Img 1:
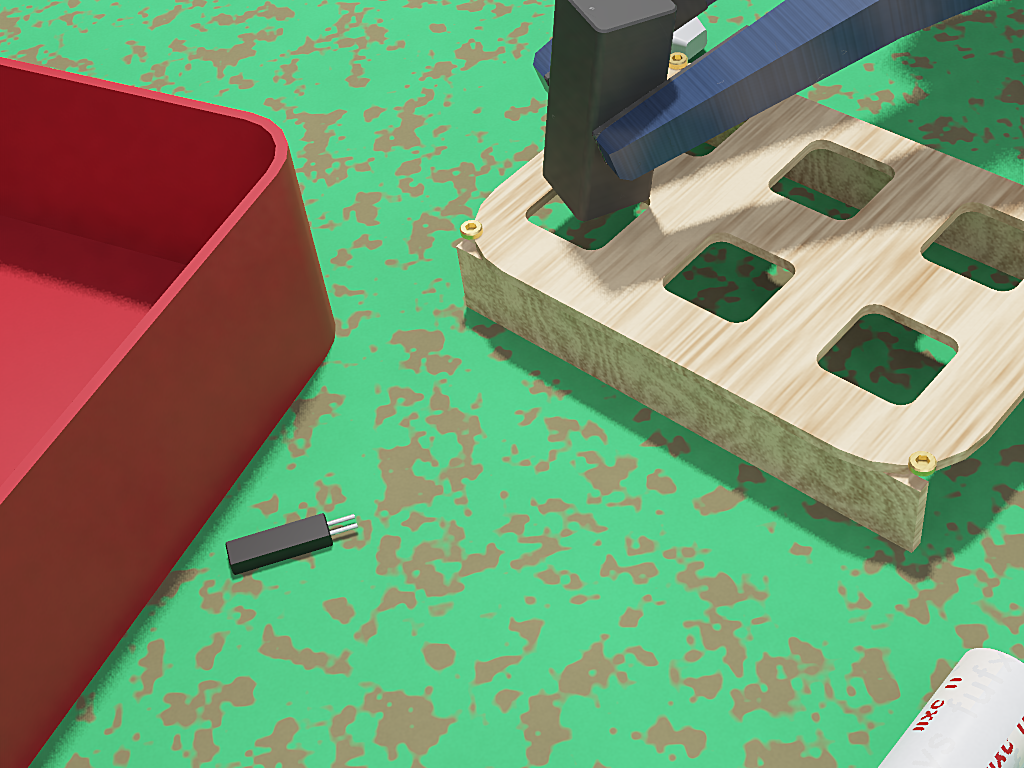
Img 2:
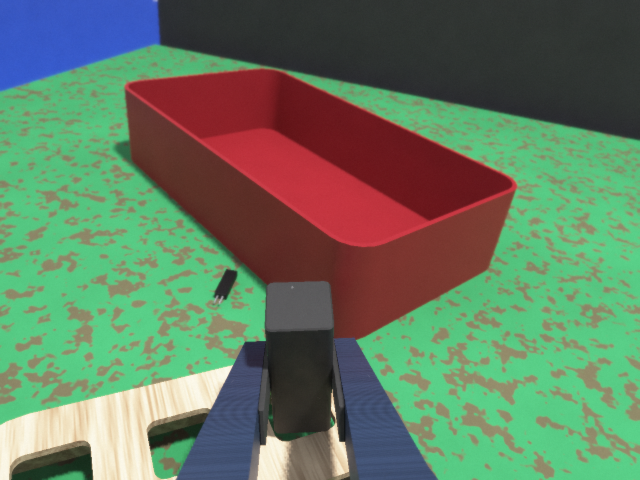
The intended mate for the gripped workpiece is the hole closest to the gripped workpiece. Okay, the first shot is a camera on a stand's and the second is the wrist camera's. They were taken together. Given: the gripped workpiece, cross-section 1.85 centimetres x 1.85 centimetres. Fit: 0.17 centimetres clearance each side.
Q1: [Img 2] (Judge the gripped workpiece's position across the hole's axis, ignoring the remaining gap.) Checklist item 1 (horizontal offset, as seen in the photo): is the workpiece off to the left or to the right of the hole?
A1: Right
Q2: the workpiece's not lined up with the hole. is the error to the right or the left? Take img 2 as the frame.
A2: to the right
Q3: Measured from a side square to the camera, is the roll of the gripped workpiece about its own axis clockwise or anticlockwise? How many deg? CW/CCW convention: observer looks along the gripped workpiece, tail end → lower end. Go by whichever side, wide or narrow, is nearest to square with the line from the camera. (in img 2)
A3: 0°
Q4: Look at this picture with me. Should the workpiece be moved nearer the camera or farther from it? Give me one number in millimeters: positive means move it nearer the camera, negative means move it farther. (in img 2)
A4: -2.8 mm
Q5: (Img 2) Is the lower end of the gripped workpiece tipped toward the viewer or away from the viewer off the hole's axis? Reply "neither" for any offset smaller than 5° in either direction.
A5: Away
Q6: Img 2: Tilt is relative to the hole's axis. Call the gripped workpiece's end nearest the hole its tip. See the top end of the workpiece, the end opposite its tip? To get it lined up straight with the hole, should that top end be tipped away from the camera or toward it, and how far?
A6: Away from the camera, 7 degrees.
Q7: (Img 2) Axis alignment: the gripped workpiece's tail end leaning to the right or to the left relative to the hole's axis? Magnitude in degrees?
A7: Left, 5°
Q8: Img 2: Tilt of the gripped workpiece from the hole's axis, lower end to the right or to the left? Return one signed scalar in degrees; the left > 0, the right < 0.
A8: -5
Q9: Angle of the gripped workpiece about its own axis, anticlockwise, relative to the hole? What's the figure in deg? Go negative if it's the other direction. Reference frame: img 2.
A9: -20
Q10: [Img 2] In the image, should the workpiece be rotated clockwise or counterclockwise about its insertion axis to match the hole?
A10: counterclockwise
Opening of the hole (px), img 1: (587, 208)
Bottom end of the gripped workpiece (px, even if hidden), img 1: (595, 186)
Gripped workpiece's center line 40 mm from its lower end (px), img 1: (611, 38)
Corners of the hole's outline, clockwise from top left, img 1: (518, 216), (581, 164), (657, 199), (594, 254)
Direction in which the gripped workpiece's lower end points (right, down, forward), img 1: [-0.04, 0.65, 0.76]
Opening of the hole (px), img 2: (297, 409)
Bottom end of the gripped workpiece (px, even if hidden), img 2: (301, 408)
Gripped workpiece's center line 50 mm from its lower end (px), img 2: (298, 305)
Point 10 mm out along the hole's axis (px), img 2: (300, 389)
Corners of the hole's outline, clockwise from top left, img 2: (257, 393), (314, 378), (339, 425), (278, 444)
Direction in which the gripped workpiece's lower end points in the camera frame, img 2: [-0.01, 0.77, 0.63]
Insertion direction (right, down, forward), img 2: [-0.11, 0.84, 0.54]
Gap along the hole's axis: 4.2 mm
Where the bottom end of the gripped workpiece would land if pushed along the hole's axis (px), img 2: (300, 416)
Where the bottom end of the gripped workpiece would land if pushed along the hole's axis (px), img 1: (596, 200)
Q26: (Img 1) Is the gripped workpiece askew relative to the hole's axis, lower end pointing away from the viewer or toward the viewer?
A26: Away
